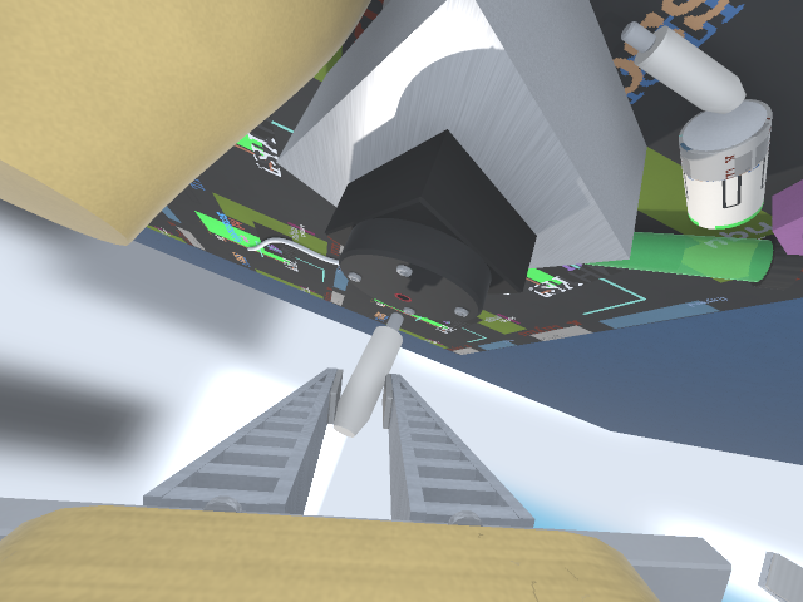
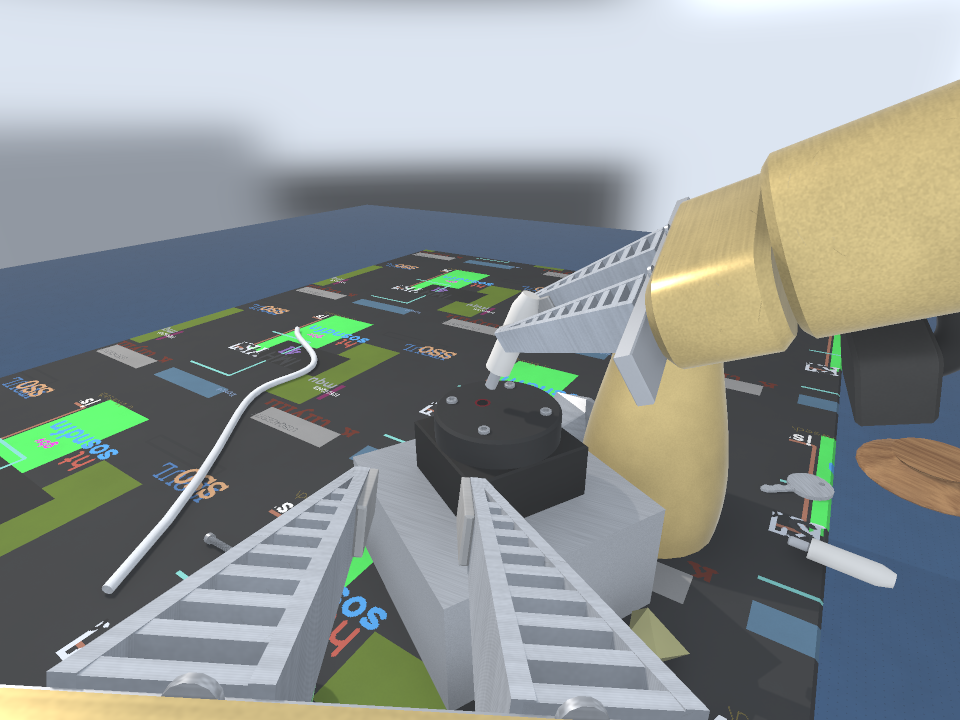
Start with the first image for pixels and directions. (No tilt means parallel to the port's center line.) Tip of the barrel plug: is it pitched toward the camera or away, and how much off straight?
Away, 21°
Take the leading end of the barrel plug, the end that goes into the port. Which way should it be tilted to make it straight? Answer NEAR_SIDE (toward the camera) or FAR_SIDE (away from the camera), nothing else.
NEAR_SIDE
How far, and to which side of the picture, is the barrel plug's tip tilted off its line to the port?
4° to the right
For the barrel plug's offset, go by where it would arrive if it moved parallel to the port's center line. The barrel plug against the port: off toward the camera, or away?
toward the camera
